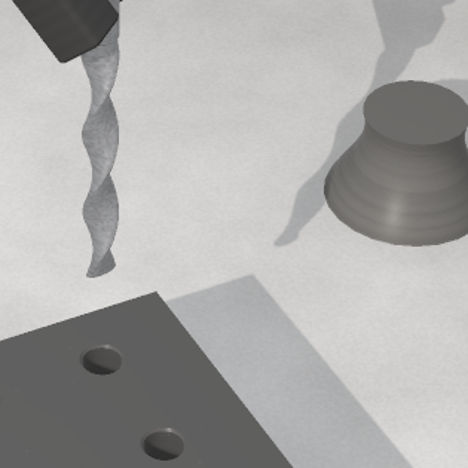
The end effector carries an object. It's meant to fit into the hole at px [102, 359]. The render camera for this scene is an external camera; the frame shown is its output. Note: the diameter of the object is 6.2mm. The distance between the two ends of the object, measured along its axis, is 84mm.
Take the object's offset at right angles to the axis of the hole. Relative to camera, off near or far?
Near

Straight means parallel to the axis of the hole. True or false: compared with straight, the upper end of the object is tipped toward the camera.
False

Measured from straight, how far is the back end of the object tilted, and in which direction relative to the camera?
3°, away from the camera
